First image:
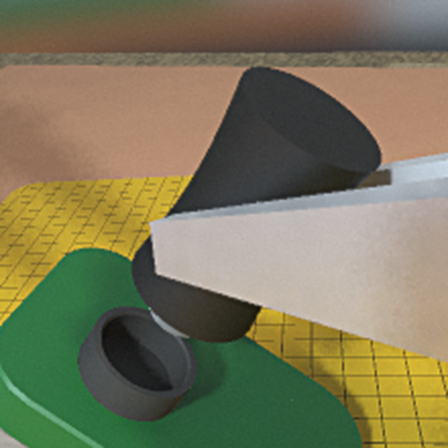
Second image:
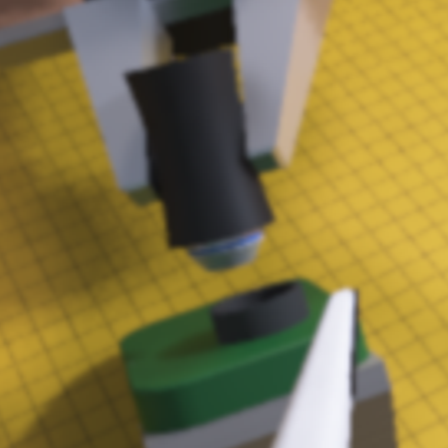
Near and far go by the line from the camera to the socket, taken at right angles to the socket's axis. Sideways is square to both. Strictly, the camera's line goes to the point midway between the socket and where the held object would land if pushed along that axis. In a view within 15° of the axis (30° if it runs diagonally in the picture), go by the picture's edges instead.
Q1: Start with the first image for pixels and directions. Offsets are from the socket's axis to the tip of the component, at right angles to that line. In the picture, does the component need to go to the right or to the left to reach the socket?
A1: It needs to go to the left.
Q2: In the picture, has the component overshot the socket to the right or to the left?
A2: It has overshot to the right.
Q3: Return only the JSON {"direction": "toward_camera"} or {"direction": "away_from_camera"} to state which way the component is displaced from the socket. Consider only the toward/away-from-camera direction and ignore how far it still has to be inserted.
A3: {"direction": "away_from_camera"}
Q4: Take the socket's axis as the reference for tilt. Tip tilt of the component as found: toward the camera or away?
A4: As found, the tip is tilted 2° away from the camera.
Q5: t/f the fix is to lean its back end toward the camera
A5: false
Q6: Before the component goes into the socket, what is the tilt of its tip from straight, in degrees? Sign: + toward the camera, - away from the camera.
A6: -2°
